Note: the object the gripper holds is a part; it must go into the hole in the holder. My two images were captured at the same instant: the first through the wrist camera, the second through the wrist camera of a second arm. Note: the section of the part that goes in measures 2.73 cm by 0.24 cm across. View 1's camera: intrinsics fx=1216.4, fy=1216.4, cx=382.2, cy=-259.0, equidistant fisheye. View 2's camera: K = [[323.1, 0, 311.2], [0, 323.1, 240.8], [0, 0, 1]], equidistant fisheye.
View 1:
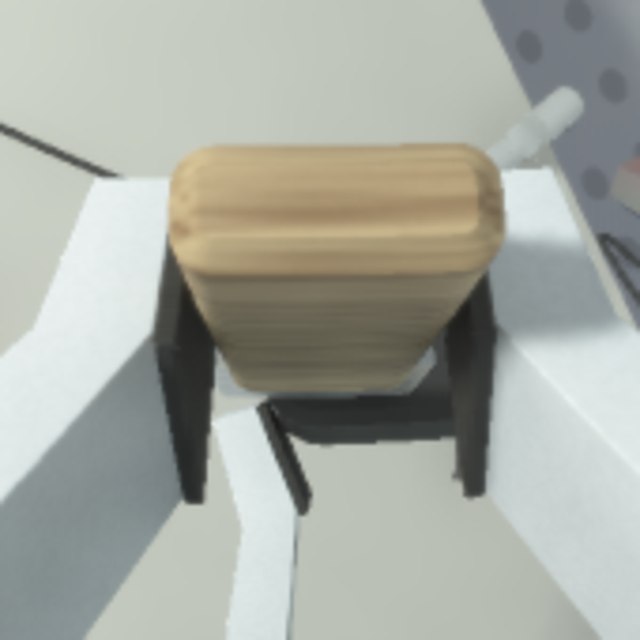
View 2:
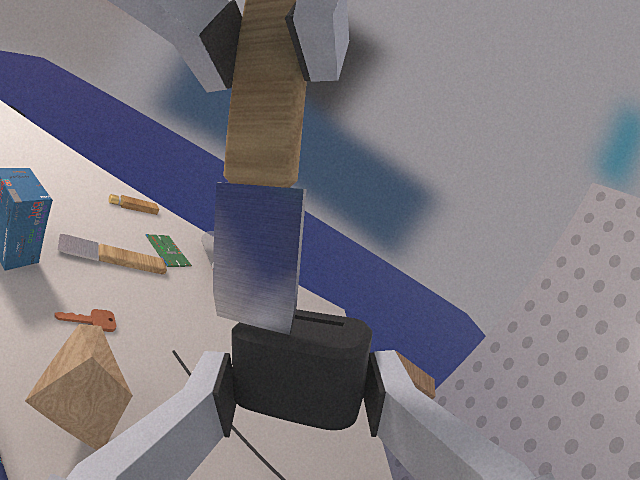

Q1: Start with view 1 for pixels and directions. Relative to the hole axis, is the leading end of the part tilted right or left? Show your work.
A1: Leading end at [315, 393]
50 mm back along its center line: [320, 349]
If it were straight, that would be at [300, 326]
The difference has a component of 20.1 px right
At about 8.81 px/mm, that's 20.1 / 8.81 = 2.3 mm
Its back end leans asin(2.3 / 50) = 3° that way, so its leading end points left
Final answer: Left
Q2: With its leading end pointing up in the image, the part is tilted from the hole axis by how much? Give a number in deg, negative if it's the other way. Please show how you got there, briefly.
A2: Leading end at [315, 393]
50 mm back along its center line: [320, 349]
If it were straight, that would be at [300, 326]
The difference has a component of 22.9 px down in the image
At about 8.3 px/mm, that's 22.9 / 8.3 = 2.8 mm
Its back end leans asin(2.8 / 50) = 3° that way, so its leading end points up in the image
Final answer: 3
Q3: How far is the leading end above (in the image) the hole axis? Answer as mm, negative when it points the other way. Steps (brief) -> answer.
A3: Leading end at [315, 393], hole at [382, 289]
Gap along the axis ≈ 1.2 mm
Pushed straight in, it lands at [315, 394]
Its miss has a component of 106.0 px down in the image
Scale that way ≈ 6.09 px/mm
Offset = 106.0 / 6.09 = 17.4 mm
Final answer: -17.4
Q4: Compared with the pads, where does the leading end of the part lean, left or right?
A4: Left
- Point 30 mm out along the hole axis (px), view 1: [386, 237]
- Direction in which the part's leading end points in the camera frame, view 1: [-0.06, 0.60, 0.80]
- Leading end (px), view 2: [252, 324]
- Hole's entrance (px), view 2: [302, 317]
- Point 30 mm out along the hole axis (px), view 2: [308, 231]
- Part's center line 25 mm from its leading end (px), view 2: [255, 245]
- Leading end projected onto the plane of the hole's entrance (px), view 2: [252, 328]
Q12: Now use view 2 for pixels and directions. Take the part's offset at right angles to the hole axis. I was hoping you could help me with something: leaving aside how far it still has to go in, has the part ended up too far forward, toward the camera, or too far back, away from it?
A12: forward
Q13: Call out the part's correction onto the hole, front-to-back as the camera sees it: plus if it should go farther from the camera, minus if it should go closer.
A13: +11.6 mm
